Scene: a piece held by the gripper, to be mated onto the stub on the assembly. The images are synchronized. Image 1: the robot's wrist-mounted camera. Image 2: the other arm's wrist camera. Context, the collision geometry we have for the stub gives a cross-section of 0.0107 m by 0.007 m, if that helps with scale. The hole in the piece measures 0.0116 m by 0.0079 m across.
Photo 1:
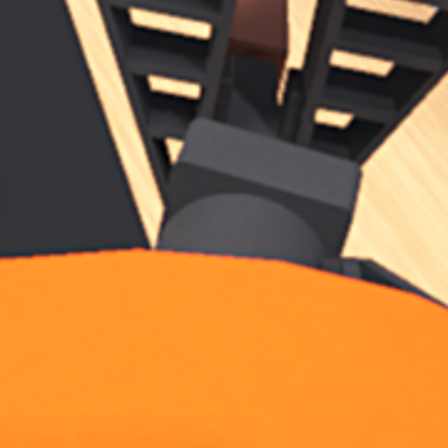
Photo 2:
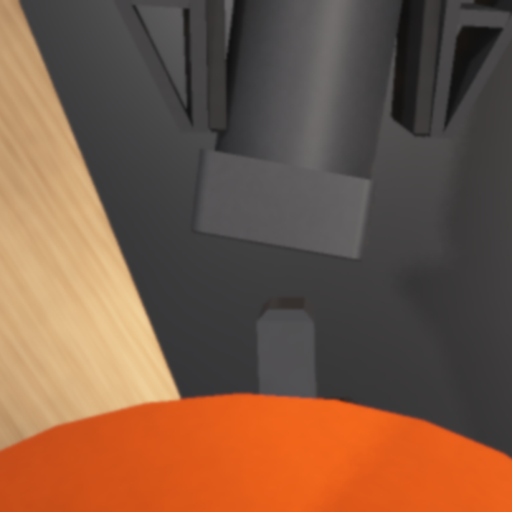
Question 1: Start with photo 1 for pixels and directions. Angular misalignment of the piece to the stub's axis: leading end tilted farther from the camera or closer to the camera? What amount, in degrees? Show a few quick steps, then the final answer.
Leading end at (257, 223)
10 mm back along its center line: (239, 280)
If it were straight, that would be at (257, 279)
The difference has a component of 2.1 px farther from the camera
At about 8.02 px/mm, that's 2.1 / 8.02 = 0.3 mm
Its back end leans asin(0.3 / 10) = 2° that way, so its leading end points closer to the camera
Answer: 2 degrees closer
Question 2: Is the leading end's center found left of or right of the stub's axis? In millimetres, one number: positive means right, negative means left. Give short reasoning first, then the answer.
Leading end at (257, 223), stub at (241, 250)
Gap along the axis ≈ 9.5 mm
Pushed straight on, it lands at (257, 175)
Its miss has a component of 14.8 px right
Scale that way ≈ 8.77 px/mm
Offset = 14.8 / 8.77 = 1.7 mm
Answer: 1.7
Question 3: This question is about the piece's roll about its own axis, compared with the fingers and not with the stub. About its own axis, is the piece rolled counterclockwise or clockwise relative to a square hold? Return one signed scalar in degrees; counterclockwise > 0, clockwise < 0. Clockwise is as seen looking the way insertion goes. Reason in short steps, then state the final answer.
Across its leading end, its midline runs from (174, 199) to (339, 247)
Square in the fingers, that would run from (173, 214) to (342, 232)
So it's rolled about 13° clockwise
Answer: -13
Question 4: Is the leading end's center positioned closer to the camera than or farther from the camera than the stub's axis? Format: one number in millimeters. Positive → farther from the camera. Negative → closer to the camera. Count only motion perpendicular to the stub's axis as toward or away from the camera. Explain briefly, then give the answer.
Photo 1: leading end at (257, 223), stub at (241, 250)
Photo 2: leading end at (283, 240), stub at (286, 303)
Let g be the gap along the axis, d the offset away from photo 1's camera, and s the offset to the right in photo 1
s ≈ 1.7 mm
In photo 1 it looks -2.9 mm out along the axis: 0.58 g + 0.82 d - 0.01 s = -2.9
In photo 2 it looks 7.2 mm out along the axis: 0.98 g + 0.2 d - 0.03 s = 7.2
Solving: g = 9.5 mm, d = -10.2 mm
Answer: -10.2
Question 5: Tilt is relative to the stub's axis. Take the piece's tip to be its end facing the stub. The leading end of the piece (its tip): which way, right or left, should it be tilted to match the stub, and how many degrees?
Left, 10°
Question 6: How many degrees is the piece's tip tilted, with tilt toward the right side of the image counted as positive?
10°
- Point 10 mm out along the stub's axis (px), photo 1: (240, 302)
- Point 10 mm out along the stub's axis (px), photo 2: (284, 225)
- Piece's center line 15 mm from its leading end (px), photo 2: (303, 106)
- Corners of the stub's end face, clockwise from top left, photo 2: (271, 297), (304, 297), (303, 309), (267, 309)
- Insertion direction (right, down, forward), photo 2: [-0.01, 0.95, 0.30]
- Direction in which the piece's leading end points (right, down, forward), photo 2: [-0.18, 0.96, 0.23]
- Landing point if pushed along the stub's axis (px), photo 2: (285, 320)
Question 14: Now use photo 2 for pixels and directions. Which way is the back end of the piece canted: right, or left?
It's canted right.
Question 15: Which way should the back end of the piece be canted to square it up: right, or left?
It should be canted left.
